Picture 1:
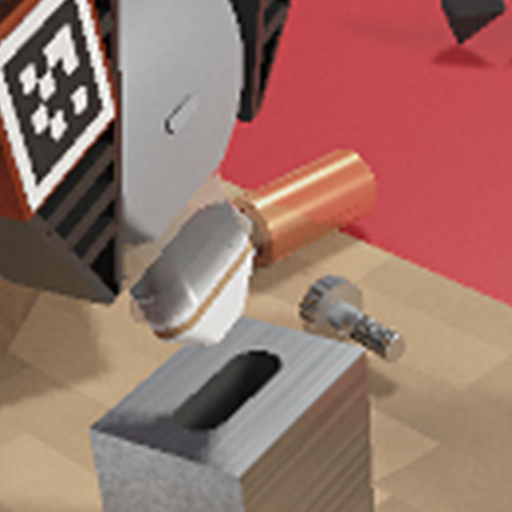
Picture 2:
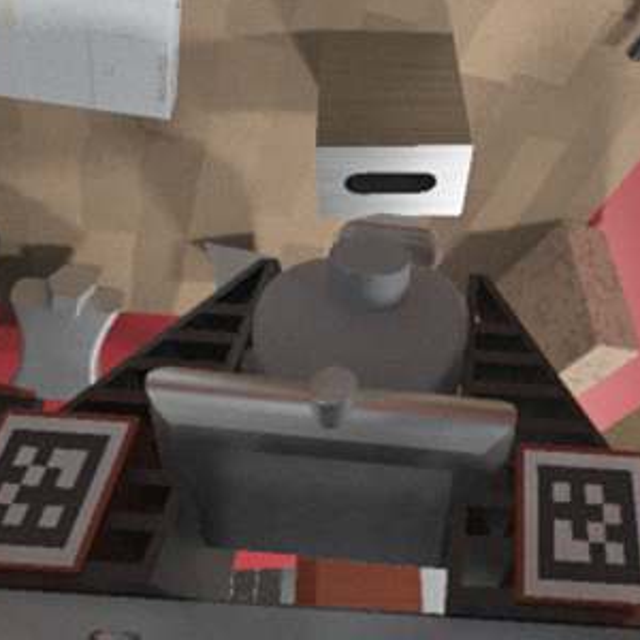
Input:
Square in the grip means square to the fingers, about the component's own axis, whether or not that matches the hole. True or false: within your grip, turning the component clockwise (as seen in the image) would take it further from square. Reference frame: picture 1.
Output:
True
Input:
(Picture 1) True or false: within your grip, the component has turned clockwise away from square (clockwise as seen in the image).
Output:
True
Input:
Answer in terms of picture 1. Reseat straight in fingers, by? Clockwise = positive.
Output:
-3°
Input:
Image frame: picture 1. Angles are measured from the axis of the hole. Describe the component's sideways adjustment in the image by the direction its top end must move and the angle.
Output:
Right, 19°
